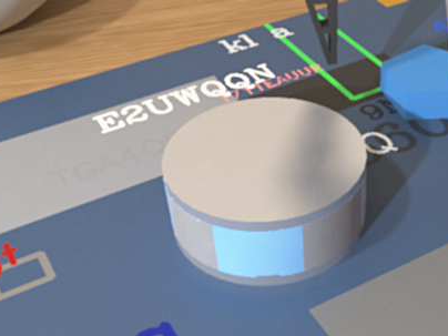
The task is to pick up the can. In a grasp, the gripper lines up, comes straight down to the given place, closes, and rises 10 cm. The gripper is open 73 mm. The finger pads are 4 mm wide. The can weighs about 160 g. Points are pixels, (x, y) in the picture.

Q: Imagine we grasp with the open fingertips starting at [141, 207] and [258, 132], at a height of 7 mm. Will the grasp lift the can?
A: No.
